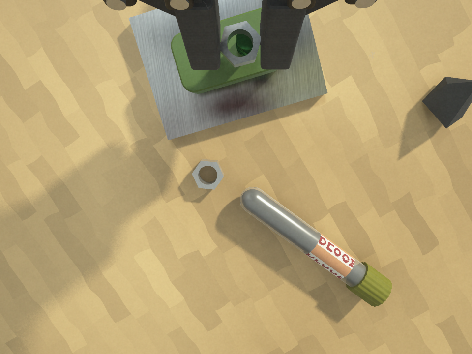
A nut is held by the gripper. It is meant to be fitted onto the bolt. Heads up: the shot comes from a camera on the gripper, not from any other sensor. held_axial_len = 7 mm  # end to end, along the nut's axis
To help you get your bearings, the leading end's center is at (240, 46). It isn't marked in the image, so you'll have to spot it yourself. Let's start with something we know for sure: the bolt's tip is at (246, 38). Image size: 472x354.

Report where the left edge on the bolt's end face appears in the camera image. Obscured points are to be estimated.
(236, 38)
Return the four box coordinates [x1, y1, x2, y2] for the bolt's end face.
[236, 27, 257, 50]
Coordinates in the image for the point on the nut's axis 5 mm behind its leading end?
(240, 44)
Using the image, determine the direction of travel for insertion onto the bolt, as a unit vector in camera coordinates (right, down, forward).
[0.01, -0.17, 0.98]
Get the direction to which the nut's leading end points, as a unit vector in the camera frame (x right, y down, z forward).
[0.01, -0.14, 0.99]
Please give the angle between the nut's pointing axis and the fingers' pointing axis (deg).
17°
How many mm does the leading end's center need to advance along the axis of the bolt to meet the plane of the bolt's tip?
Can't tell exactly when looking along the axis: roughly 0 to 3 mm. A side view would settle it.
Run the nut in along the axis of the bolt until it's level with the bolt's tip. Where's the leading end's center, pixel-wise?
(240, 47)
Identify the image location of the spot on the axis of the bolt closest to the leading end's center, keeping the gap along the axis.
(246, 38)
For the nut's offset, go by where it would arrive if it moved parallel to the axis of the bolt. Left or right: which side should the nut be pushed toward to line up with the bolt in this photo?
right
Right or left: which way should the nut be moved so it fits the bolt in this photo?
right
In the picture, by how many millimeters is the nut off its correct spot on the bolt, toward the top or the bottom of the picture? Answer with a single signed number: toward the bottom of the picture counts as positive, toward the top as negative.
+2.8 mm
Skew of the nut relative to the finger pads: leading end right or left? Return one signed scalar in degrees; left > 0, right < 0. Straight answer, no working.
0
